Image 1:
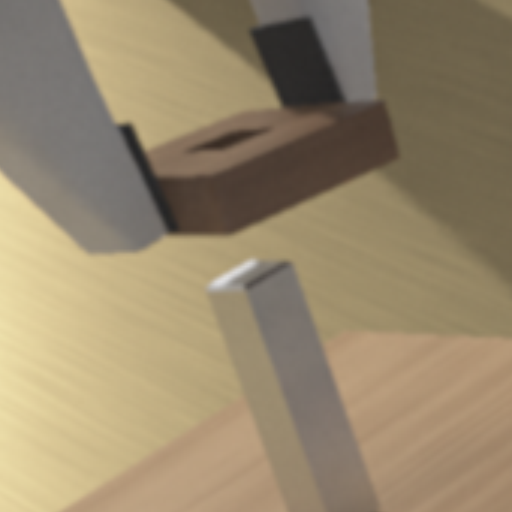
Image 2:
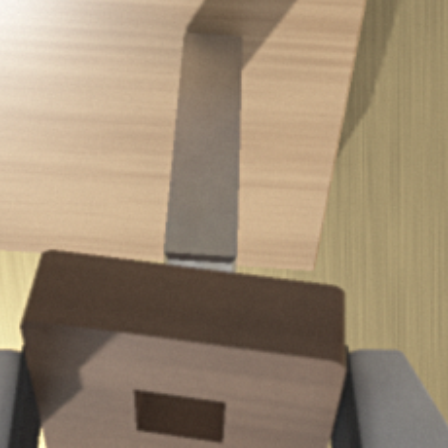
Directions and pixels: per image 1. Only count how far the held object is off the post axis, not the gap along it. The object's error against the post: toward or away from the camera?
Toward

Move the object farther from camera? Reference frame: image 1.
Yes

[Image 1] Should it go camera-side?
No.

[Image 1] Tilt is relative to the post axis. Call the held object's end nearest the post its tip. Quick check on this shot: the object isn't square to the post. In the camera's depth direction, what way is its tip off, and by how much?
Toward the camera, 2°

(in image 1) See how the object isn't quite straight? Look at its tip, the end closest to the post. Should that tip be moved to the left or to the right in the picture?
Right

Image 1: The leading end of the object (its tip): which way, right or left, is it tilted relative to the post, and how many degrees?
Left, 4°

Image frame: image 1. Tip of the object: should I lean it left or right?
Right.

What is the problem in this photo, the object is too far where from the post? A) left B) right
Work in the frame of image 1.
B
